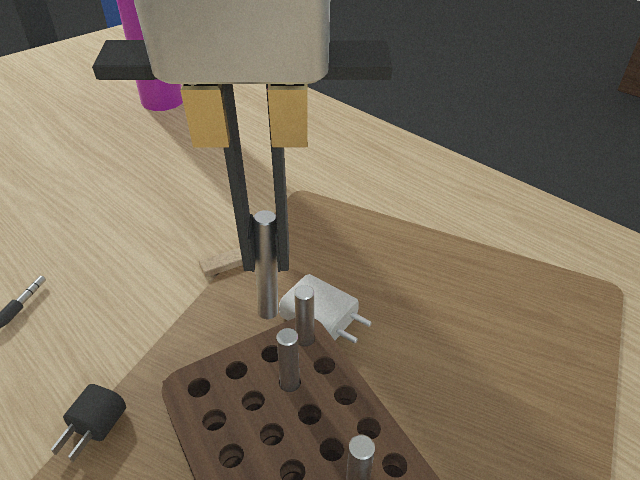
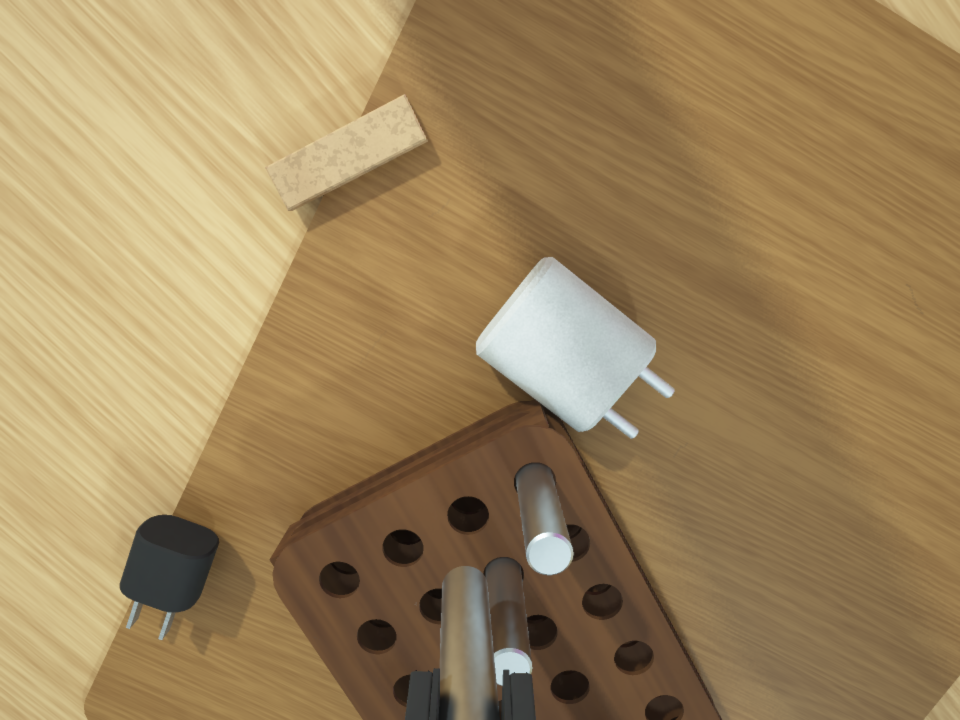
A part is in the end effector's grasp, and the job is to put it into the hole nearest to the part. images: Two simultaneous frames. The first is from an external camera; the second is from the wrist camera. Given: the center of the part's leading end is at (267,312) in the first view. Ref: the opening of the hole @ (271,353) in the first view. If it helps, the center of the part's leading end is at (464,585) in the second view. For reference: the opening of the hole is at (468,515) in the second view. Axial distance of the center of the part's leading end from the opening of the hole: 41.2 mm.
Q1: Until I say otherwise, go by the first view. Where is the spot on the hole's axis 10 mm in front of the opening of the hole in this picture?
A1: (270,344)
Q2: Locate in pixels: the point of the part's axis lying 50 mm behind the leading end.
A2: (266,250)
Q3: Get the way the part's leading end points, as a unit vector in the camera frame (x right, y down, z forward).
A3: [-0.05, 0.76, 0.64]
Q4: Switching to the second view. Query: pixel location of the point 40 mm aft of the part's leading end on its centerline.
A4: (467,689)
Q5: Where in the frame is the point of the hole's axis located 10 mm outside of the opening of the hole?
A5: (467,530)
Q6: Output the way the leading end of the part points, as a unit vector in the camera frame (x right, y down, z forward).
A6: [-0.03, -0.20, 0.98]
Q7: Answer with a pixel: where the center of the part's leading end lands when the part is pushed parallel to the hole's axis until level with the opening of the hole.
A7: (467,515)
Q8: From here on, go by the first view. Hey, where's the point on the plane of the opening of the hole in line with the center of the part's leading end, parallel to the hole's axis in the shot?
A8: (271,353)
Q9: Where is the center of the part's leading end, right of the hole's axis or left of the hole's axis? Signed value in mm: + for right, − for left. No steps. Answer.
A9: -0.2
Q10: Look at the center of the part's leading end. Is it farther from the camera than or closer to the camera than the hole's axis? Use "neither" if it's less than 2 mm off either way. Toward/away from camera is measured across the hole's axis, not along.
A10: neither
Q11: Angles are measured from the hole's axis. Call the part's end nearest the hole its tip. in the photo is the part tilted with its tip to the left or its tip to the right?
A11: left
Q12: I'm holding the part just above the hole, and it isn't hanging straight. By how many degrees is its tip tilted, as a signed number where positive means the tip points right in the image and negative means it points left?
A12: -2°
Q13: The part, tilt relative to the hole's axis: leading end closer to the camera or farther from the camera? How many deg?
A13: closer, 1 deg
